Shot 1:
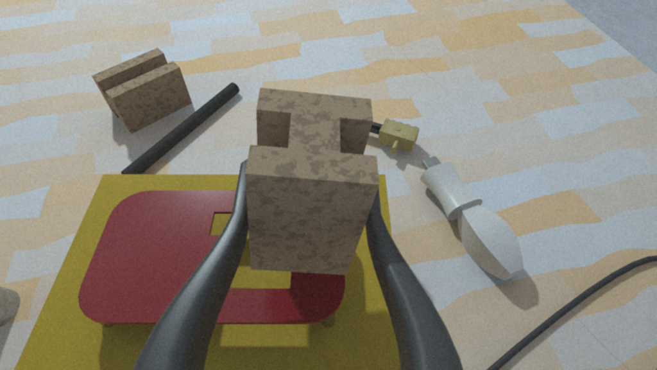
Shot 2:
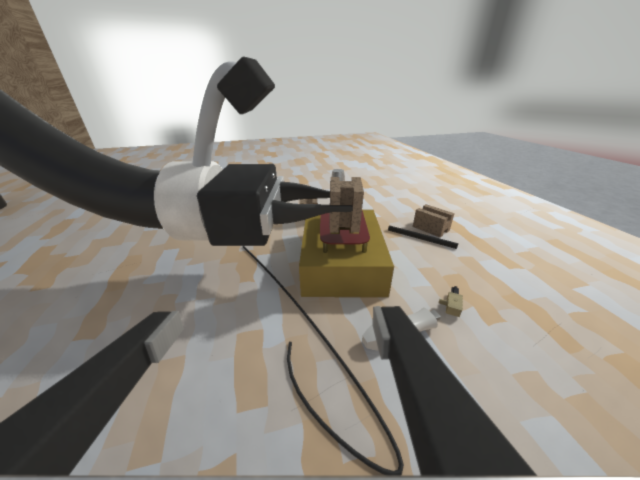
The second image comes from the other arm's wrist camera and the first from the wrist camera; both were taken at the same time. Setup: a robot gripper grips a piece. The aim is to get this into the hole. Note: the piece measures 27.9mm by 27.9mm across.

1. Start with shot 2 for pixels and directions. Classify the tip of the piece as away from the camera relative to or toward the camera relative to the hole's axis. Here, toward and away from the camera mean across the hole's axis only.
Toward

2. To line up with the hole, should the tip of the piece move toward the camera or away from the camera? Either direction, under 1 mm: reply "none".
Away

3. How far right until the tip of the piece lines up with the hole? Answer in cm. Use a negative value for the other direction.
0.04

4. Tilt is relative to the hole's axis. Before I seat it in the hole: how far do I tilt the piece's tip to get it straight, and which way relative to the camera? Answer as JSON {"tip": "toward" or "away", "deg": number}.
{"tip": "toward", "deg": 7}

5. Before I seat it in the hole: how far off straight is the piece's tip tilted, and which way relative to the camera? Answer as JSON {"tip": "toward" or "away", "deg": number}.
{"tip": "away", "deg": 7}
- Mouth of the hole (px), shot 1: [249, 247]
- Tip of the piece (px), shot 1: [301, 231]
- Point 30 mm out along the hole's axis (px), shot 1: [232, 195]
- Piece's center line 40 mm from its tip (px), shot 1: [313, 140]
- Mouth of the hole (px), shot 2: [344, 226]
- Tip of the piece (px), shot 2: [343, 223]
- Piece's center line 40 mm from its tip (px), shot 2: [346, 186]
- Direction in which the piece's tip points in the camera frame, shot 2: [0.00, 0.78, 0.63]
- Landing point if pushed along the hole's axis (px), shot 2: [343, 235]
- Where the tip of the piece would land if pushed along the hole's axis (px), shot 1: [304, 252]
